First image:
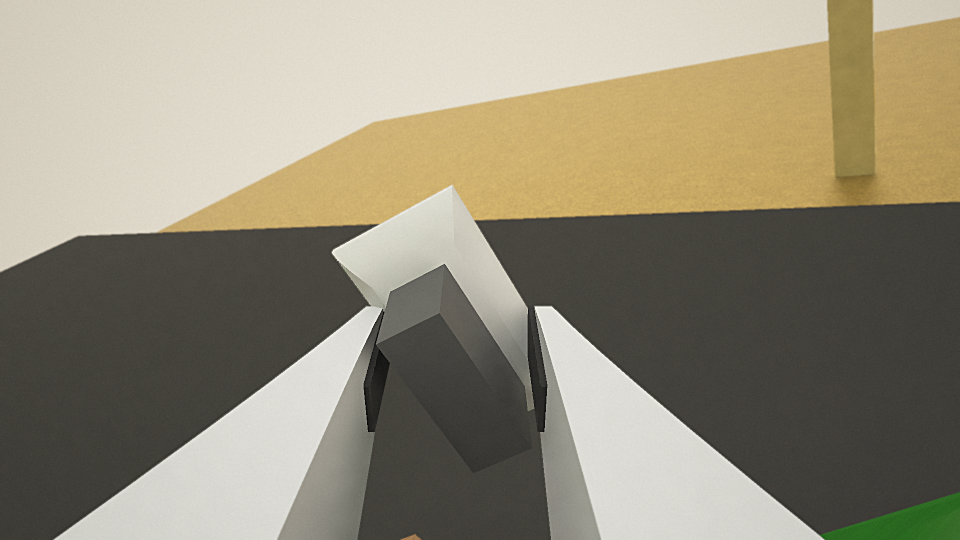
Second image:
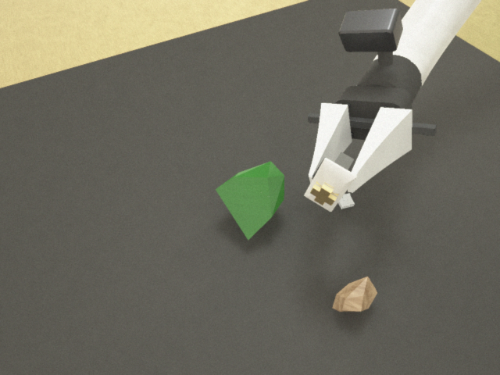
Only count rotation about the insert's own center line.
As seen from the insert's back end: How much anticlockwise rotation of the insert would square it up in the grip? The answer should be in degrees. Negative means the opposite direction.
-29

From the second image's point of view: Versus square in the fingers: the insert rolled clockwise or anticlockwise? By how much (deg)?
29 degrees clockwise
